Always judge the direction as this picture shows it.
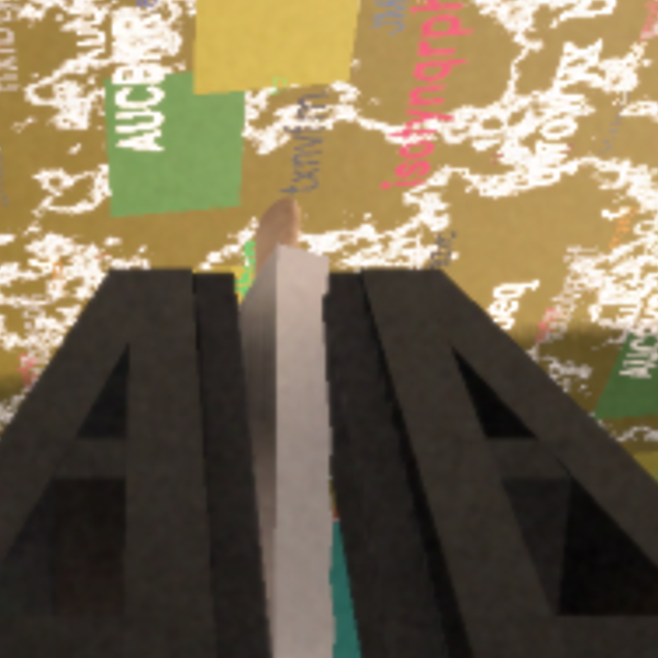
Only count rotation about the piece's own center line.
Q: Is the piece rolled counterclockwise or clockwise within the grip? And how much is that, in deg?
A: Clockwise, 18°
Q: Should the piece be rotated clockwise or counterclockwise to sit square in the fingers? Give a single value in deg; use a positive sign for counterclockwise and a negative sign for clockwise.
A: +18
